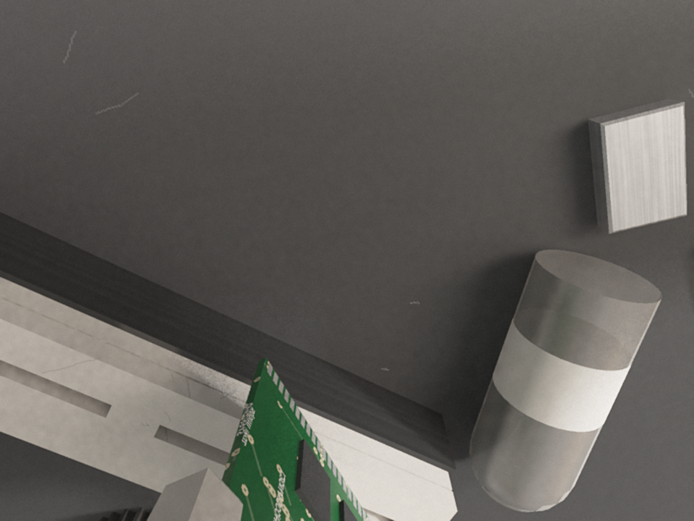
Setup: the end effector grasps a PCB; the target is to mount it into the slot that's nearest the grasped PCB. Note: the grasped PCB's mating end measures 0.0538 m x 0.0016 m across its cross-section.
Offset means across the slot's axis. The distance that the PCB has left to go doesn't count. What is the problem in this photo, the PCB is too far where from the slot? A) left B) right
B

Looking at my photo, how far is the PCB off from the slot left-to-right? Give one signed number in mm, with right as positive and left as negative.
+10.1 mm

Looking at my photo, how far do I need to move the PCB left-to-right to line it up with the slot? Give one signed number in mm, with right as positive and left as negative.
-10.1 mm

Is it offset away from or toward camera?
Toward

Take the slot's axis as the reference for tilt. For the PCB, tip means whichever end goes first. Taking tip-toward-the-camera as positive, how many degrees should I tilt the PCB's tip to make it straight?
10 degrees

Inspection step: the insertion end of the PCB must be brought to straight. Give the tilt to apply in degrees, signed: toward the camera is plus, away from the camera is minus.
10°

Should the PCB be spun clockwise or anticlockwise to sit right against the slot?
anticlockwise

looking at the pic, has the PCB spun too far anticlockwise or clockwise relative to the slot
clockwise
